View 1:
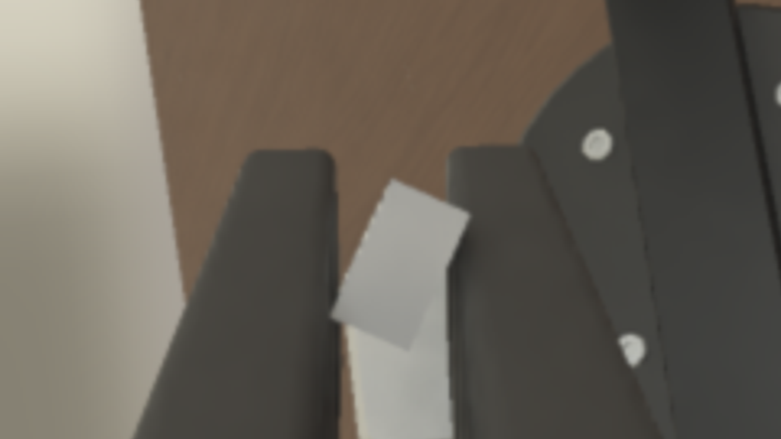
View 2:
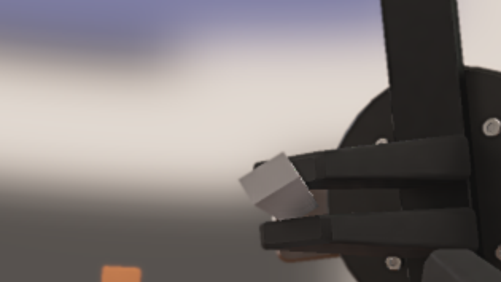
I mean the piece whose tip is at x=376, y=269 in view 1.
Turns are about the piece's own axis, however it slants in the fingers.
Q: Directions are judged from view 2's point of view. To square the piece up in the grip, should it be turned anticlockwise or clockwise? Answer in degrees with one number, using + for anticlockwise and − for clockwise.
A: -25
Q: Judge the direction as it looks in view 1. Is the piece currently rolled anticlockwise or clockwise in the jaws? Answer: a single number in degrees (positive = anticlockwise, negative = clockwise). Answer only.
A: -25
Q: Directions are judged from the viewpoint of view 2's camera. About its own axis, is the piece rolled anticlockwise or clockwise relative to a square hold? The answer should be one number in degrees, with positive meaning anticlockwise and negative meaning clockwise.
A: 25
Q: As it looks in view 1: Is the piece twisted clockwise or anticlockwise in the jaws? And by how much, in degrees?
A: 25° clockwise
